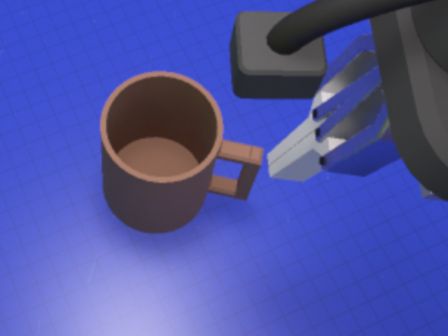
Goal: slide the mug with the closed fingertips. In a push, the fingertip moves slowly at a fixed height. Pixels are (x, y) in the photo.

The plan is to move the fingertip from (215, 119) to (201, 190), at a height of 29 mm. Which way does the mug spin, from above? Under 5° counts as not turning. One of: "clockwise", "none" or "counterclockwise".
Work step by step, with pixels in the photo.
In the photo, it goes mostly down.
The center of mass is at (166, 162). Projected to the push's height, it's at (165, 169).
The push's line passes right of the center of mass.
Pushing down, right of the center of mass, turns it clockwise.
Answer: clockwise
